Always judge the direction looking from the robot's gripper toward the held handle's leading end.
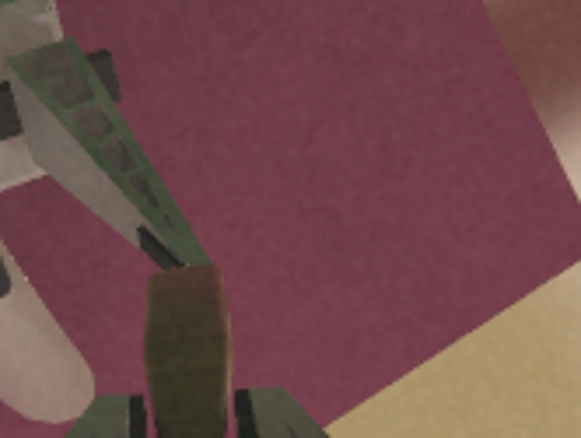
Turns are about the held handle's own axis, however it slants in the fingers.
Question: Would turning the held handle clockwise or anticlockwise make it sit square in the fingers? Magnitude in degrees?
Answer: 7 degrees clockwise
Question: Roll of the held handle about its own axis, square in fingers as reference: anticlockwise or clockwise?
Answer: anticlockwise
